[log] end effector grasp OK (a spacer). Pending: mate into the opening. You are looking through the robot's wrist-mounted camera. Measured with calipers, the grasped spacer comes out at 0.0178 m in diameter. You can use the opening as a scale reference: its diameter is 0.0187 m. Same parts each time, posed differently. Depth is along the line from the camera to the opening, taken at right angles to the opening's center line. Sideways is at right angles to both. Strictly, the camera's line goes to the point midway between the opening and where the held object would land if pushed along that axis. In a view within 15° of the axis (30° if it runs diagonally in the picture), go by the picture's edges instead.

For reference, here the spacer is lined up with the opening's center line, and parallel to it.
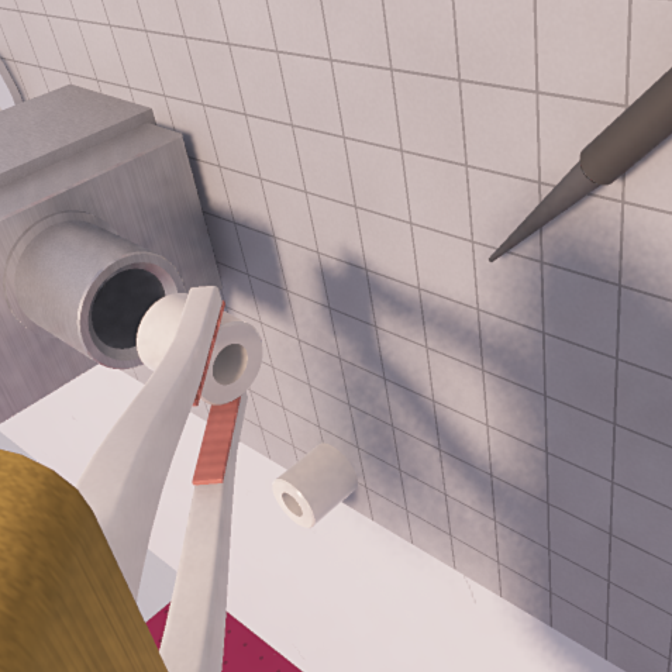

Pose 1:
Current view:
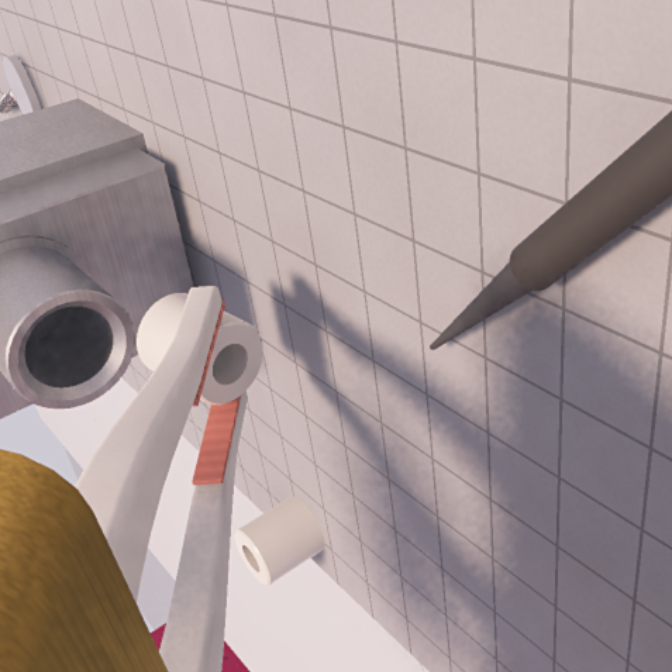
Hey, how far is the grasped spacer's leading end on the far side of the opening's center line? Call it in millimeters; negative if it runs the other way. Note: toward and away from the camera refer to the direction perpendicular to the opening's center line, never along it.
7.0

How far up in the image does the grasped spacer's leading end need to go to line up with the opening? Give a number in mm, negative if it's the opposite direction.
-16.6

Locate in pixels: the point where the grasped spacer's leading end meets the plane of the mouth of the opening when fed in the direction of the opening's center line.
[151, 315]

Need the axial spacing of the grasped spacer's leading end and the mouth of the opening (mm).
9.9

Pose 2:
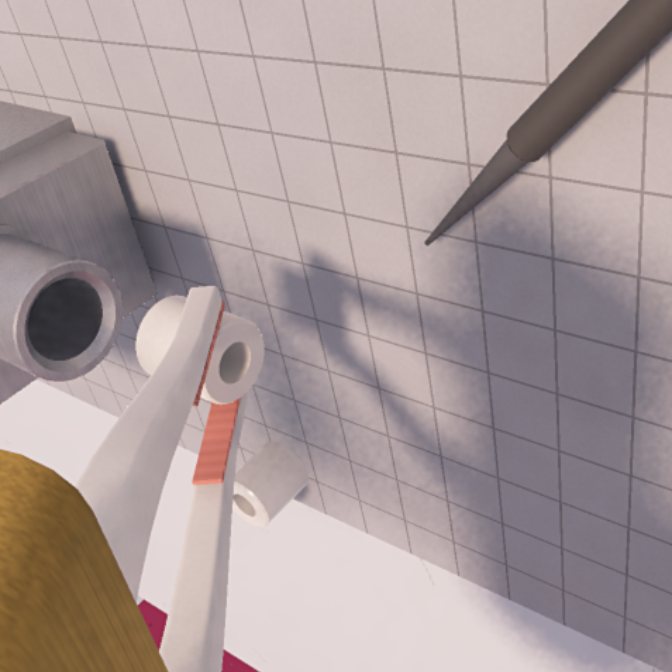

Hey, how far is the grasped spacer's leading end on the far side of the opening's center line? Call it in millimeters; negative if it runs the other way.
5.5

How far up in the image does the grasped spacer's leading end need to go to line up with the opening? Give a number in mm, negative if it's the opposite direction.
-5.1

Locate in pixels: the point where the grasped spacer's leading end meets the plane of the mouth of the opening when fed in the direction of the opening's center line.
[100, 308]

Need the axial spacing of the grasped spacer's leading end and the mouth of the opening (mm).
22.9

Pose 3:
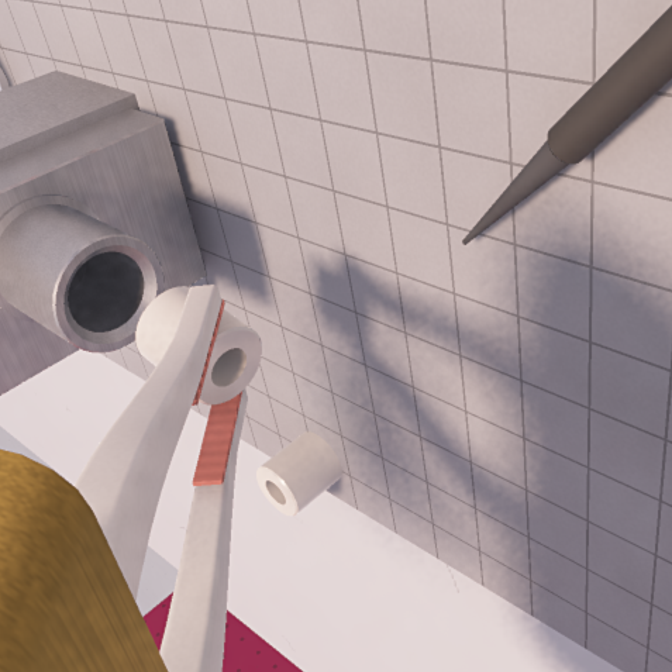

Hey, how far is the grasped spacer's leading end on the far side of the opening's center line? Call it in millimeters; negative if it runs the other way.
2.6

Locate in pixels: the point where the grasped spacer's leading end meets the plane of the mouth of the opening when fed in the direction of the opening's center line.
[122, 297]

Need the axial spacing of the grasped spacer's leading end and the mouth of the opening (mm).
18.8

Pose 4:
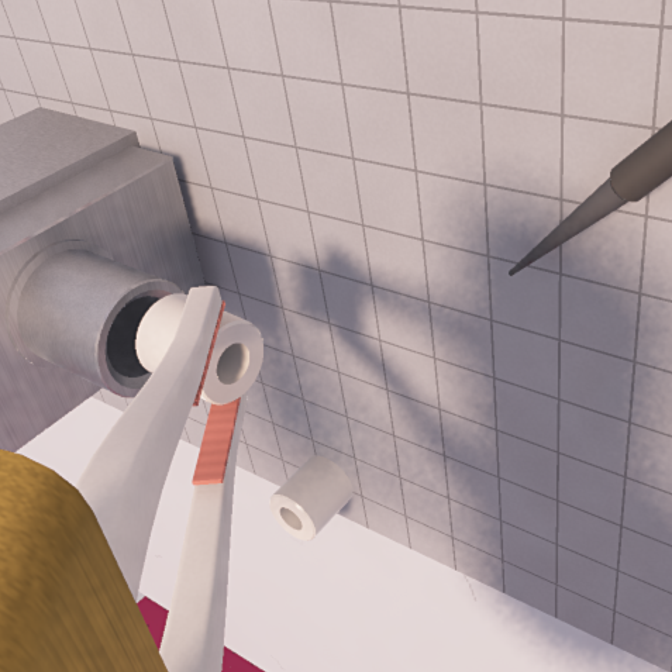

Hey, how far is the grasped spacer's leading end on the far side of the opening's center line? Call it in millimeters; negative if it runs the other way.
-4.1

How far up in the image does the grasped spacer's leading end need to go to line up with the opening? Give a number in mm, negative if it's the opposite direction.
-3.0

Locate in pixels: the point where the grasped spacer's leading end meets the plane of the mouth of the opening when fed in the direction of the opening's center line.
[141, 321]

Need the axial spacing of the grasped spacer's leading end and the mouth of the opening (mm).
9.3

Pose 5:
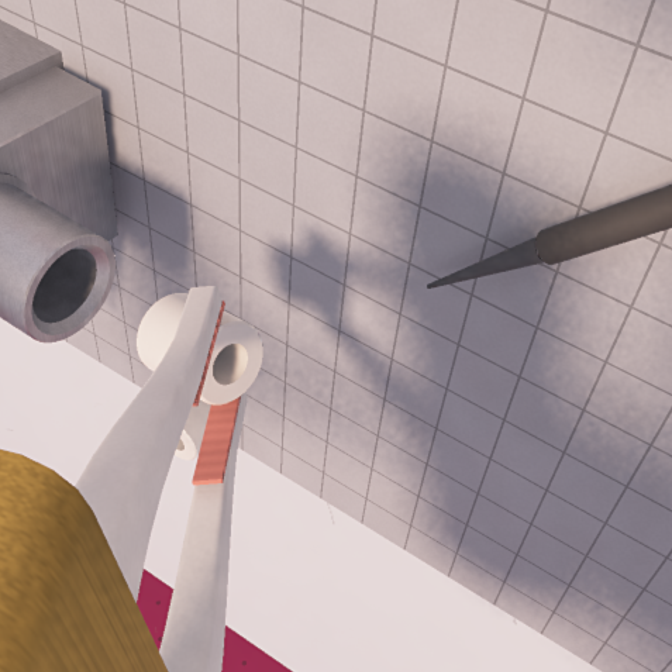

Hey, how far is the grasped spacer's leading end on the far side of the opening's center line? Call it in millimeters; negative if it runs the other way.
-4.6

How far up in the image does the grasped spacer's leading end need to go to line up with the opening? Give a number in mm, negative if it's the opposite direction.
-3.5

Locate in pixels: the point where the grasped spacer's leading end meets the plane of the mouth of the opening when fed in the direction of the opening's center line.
[70, 270]

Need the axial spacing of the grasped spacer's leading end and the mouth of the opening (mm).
29.2

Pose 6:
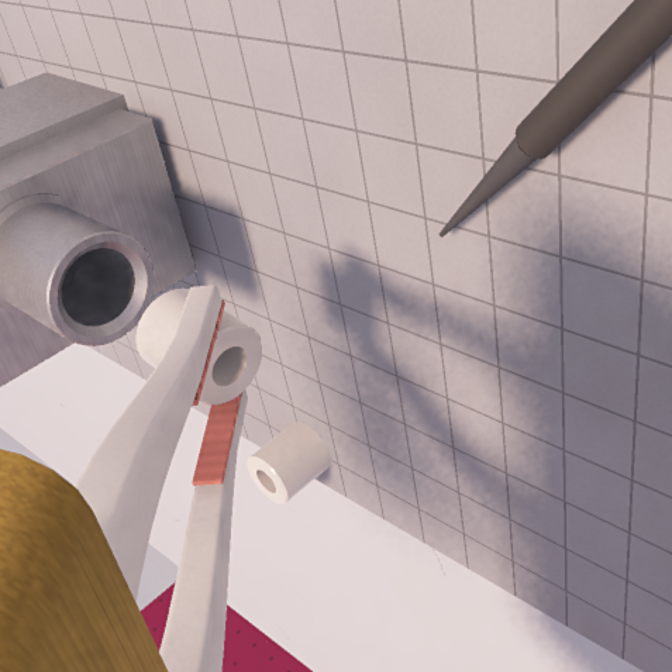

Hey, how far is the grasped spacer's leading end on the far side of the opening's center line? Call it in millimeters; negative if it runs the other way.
-0.1

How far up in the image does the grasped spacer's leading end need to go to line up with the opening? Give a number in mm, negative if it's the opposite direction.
0.1

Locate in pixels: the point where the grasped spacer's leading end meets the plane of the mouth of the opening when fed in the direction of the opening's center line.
[103, 290]

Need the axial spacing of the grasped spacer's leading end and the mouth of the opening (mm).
26.2

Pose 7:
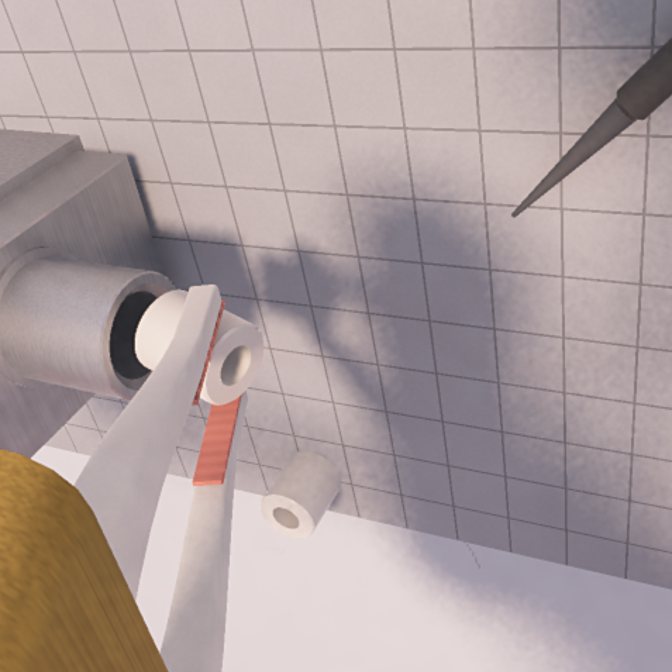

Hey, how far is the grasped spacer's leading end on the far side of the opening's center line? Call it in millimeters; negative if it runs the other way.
1.0

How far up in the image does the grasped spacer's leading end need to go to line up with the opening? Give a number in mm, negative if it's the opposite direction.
-2.2

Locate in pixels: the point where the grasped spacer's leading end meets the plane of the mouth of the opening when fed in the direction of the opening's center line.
[151, 326]

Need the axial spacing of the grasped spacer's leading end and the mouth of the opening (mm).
4.2
